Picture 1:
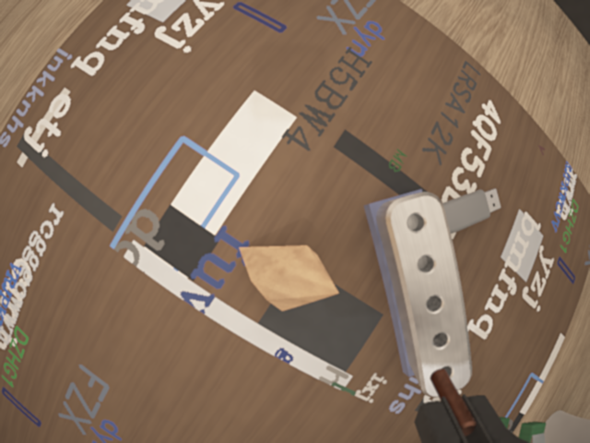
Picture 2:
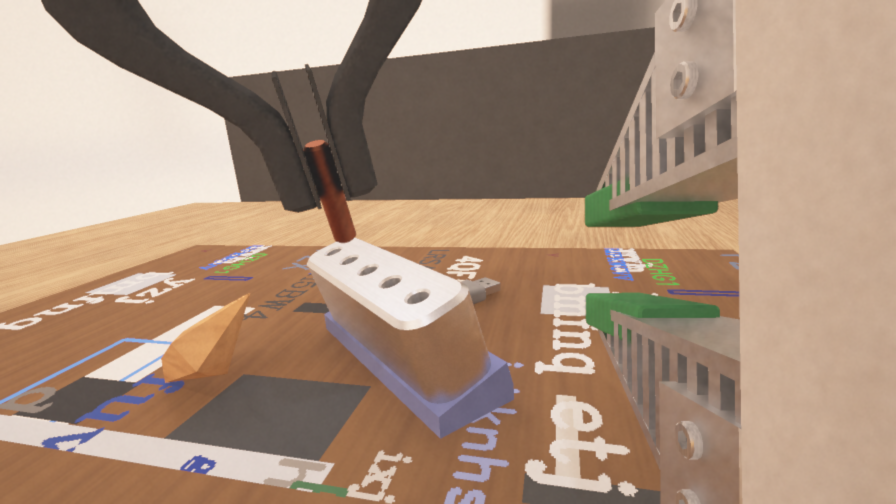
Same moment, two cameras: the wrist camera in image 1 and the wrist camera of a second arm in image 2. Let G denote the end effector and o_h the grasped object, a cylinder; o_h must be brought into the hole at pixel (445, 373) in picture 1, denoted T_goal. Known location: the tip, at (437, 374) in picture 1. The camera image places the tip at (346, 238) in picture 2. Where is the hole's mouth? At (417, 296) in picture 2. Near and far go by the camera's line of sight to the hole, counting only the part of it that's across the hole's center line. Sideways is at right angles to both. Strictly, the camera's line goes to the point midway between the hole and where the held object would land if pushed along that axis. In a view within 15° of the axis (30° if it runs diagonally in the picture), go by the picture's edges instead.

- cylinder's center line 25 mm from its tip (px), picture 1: (463, 422)
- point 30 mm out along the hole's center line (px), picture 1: (470, 411)
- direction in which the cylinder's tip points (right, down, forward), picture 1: [0.04, -0.20, 0.98]
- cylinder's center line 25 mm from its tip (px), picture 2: (319, 157)
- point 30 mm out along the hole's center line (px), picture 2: (381, 201)
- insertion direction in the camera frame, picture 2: [0.28, 0.86, 0.42]
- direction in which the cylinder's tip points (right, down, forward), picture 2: [0.14, 0.82, 0.56]
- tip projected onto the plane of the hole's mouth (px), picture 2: (371, 296)
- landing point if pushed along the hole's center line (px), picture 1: (423, 351)

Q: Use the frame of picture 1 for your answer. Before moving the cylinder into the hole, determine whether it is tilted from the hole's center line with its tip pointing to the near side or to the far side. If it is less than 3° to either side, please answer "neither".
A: near side

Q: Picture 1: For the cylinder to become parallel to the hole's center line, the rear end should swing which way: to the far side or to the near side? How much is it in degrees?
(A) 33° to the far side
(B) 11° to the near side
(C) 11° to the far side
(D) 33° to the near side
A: B

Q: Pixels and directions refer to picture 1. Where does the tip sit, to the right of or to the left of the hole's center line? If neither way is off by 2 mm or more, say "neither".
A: left

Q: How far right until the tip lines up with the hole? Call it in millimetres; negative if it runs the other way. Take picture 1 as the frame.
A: +2.8

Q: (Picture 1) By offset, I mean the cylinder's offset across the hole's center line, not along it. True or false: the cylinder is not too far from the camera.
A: True

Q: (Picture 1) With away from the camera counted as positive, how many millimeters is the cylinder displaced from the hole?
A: -16.7 mm

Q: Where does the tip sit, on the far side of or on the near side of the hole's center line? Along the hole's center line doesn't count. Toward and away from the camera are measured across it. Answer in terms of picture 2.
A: far side

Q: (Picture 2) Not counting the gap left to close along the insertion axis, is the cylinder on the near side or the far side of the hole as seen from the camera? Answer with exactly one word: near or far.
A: far
